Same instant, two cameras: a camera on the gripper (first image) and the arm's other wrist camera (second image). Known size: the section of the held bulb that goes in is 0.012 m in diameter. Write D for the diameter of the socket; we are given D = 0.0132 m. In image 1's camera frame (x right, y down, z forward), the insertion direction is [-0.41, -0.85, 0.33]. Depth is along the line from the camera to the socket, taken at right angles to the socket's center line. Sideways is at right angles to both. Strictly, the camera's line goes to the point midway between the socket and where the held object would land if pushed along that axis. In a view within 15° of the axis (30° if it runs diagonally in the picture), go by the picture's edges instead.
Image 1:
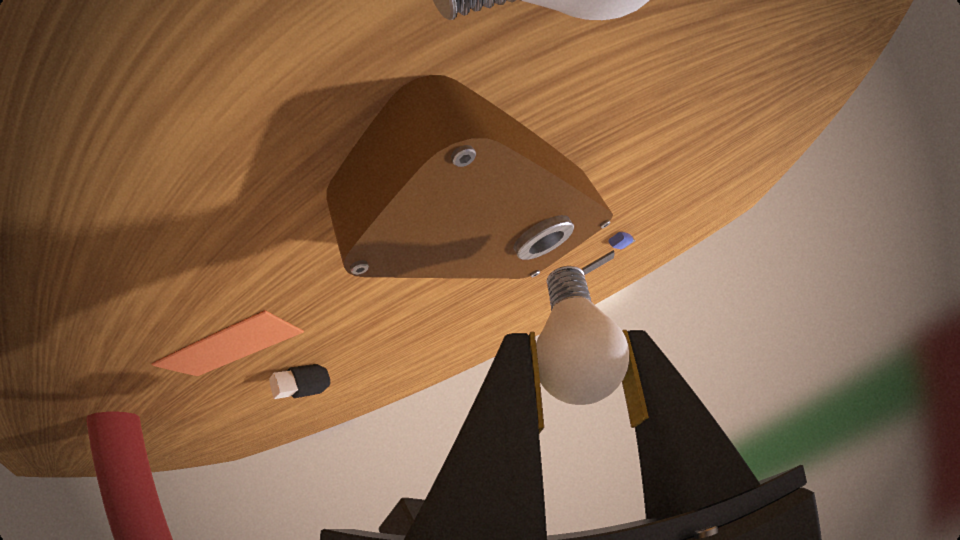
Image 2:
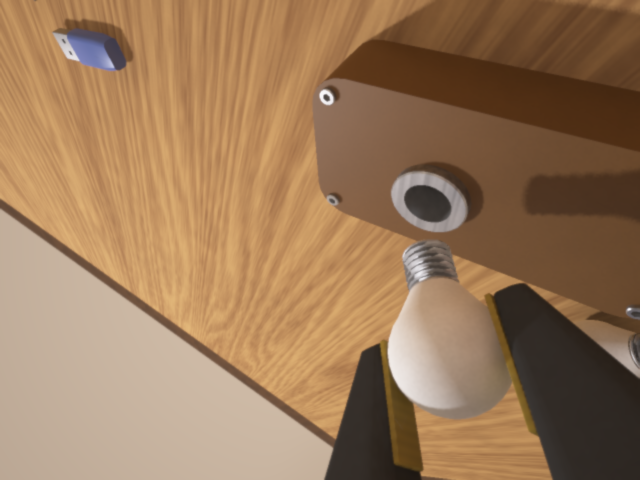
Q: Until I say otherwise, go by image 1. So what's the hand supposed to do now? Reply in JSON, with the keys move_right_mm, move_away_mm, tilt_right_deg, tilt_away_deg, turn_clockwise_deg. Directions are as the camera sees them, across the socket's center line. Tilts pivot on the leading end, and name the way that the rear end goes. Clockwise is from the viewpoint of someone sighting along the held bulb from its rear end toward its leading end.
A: {"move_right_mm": 0.3, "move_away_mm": 5.7, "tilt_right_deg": 13, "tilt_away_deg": 28, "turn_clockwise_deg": 0}
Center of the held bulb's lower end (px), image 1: [565, 277]
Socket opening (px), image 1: [546, 242]
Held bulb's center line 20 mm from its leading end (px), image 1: [577, 334]
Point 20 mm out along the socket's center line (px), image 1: [576, 295]
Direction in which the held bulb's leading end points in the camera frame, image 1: [-0.01, -0.74, 0.67]
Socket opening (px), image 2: [427, 204]
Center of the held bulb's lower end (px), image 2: [425, 253]
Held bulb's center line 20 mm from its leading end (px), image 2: [442, 324]
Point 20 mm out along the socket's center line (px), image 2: [397, 257]
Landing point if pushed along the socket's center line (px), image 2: [445, 215]
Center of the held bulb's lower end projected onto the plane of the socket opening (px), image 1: [543, 238]

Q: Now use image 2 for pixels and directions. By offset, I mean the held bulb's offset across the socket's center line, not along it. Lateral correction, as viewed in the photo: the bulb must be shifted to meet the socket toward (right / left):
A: Left

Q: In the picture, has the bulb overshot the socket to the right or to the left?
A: It has overshot to the right.

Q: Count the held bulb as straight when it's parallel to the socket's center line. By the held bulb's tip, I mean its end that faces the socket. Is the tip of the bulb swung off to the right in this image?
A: No.

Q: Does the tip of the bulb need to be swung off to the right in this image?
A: Yes.
